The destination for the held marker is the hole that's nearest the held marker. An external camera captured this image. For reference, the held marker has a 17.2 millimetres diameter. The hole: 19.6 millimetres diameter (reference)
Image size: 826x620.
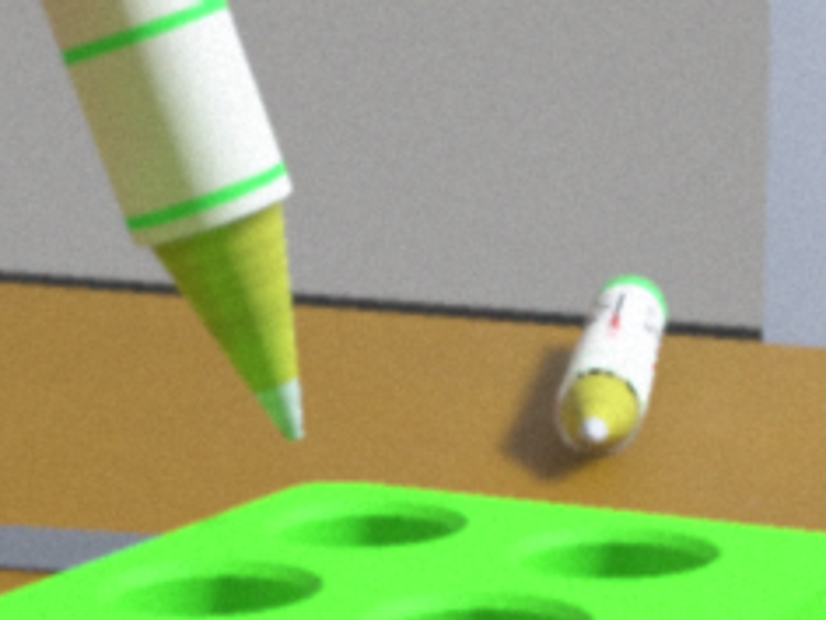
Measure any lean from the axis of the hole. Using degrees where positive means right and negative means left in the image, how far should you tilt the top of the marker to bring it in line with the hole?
17.9°

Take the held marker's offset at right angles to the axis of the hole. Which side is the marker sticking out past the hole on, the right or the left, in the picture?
left
